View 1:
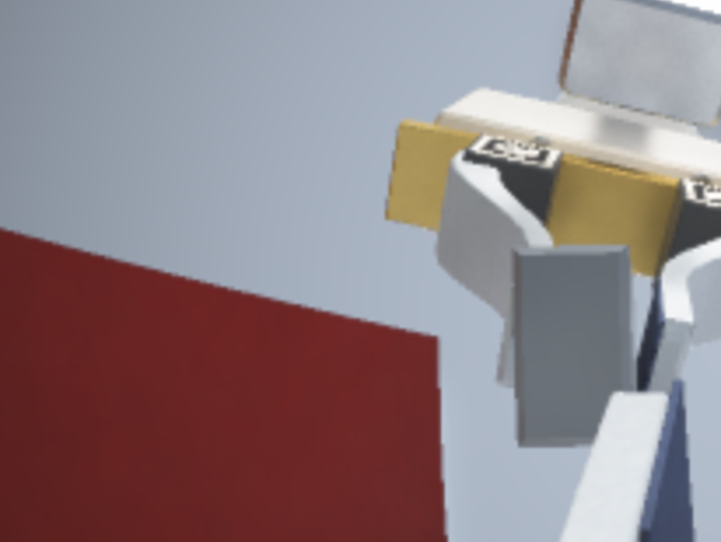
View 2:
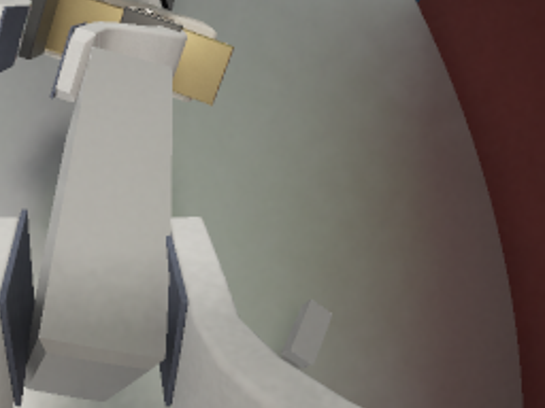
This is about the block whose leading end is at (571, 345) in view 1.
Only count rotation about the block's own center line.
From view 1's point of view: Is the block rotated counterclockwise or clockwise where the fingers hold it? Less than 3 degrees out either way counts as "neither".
counterclockwise
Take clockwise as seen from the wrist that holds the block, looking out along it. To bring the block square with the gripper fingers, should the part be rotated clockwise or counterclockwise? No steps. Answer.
counterclockwise
